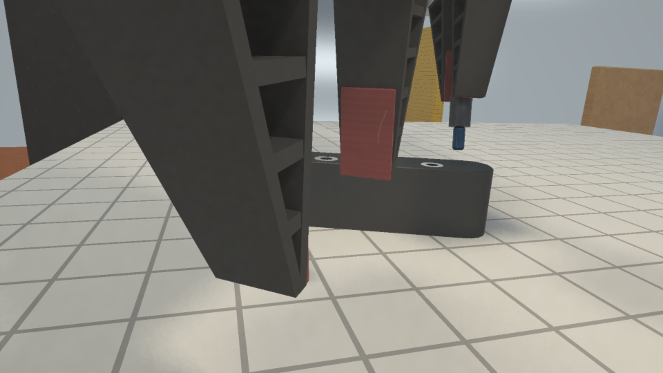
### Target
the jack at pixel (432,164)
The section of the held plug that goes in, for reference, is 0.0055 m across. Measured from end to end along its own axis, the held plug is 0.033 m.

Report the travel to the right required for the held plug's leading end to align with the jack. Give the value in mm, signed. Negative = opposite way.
-11.0
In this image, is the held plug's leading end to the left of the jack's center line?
No
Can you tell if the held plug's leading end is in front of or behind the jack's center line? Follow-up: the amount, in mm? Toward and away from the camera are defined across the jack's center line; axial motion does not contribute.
Can't tell exactly from this view: somewhere between 0.0 mm and 10.0 mm behind. A closer look or another angle would help.
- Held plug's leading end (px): (458, 150)
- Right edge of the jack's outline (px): (438, 165)
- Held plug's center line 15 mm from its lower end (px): (459, 118)
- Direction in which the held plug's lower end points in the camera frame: [-0.04, 1.00, 0.06]
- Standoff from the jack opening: 7.4 mm
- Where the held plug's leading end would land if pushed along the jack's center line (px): (456, 165)
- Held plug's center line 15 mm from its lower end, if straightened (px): (461, 118)
